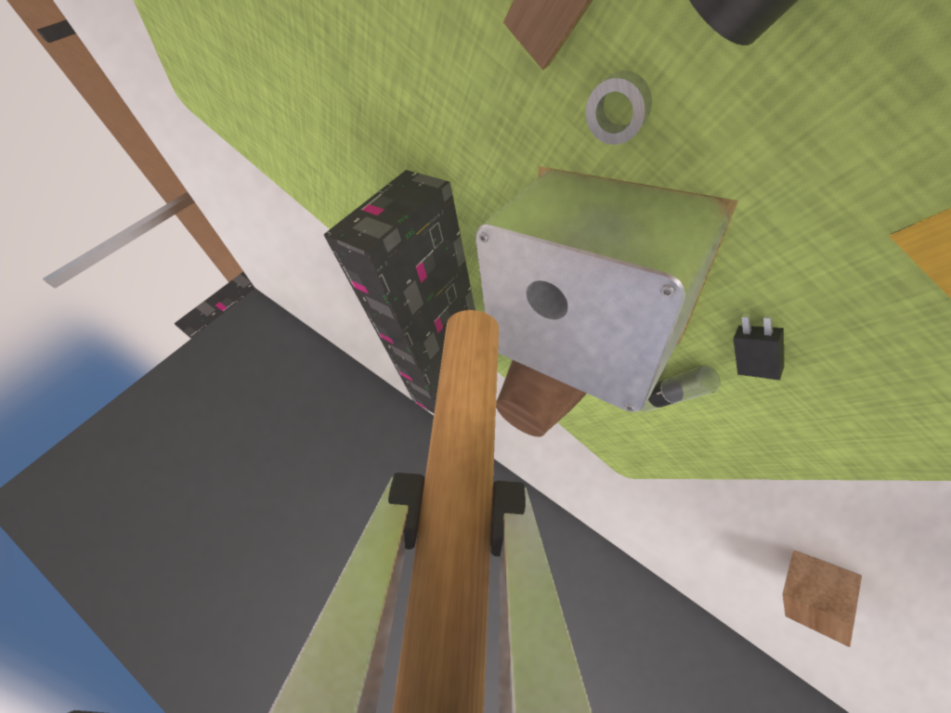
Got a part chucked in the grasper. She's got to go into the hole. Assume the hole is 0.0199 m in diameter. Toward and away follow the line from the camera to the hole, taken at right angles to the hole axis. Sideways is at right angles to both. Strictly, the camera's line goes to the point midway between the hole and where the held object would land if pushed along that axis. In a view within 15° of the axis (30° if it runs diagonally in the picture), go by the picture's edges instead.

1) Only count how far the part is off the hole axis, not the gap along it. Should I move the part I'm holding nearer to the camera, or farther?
I should move it farther.
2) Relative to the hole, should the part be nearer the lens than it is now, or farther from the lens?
Farther
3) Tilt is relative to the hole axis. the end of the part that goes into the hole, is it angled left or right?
left
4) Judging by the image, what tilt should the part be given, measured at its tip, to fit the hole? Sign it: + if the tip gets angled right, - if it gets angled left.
30°
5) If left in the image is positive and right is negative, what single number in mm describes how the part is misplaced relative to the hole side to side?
+14.0 mm
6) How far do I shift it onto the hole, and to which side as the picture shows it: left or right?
14.0 mm to the right
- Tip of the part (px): (472, 327)
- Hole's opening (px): (546, 300)
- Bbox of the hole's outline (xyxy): [526, 280, 568, 319]
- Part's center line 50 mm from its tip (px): (460, 468)
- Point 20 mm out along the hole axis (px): (521, 329)
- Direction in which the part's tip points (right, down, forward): [0.07, -0.82, 0.57]
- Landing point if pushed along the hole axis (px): (531, 267)
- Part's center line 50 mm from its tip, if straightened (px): (370, 434)
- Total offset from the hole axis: 16.3 mm
